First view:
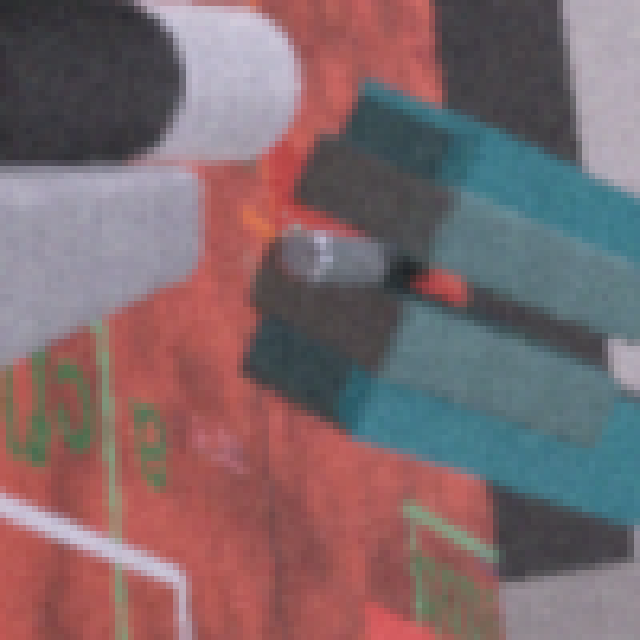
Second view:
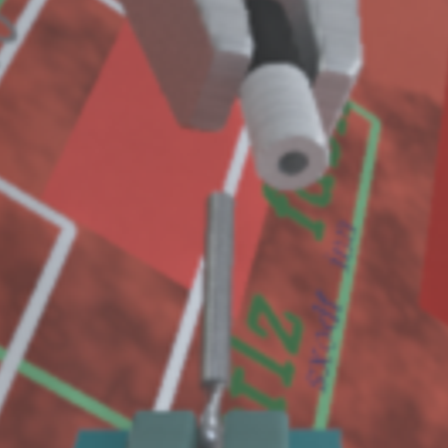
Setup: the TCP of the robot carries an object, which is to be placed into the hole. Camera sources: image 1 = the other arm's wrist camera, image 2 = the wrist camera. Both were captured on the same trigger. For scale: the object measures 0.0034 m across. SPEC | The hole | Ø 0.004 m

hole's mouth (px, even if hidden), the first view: (234, 85)
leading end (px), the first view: (302, 254)
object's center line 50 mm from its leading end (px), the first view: (408, 266)
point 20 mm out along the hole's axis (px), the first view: (370, 89)
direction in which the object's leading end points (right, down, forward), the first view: [-0.12, -0.04, -0.99]
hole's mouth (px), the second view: (293, 163)
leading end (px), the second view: (220, 197)
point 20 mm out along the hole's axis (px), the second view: (323, 275)
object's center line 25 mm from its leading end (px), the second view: (213, 392)
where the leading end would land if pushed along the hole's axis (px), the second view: (210, 147)
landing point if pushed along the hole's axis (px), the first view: (234, 261)

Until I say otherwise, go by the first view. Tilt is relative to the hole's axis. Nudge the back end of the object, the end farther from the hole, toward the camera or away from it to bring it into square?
Toward the camera

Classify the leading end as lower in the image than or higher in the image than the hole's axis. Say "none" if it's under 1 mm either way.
lower

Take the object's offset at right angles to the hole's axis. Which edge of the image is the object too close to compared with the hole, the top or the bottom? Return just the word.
bottom

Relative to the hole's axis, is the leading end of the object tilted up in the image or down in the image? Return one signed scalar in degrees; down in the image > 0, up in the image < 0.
-3.3
